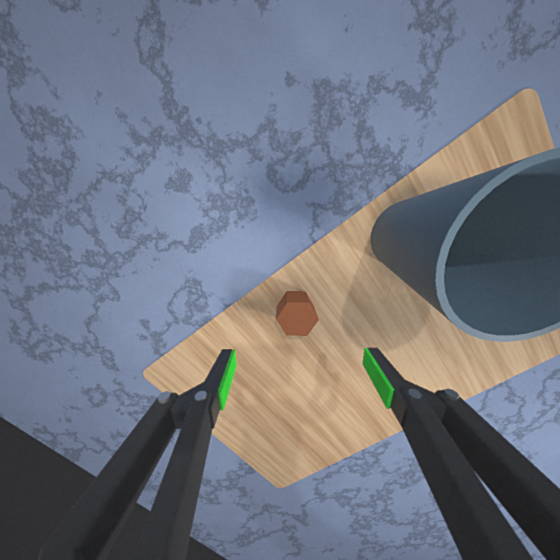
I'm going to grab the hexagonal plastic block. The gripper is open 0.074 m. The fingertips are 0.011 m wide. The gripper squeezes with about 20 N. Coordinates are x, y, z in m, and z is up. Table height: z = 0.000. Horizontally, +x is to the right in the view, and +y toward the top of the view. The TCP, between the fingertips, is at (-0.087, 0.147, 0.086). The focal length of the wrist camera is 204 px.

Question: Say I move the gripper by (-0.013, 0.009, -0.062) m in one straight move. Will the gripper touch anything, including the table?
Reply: No.
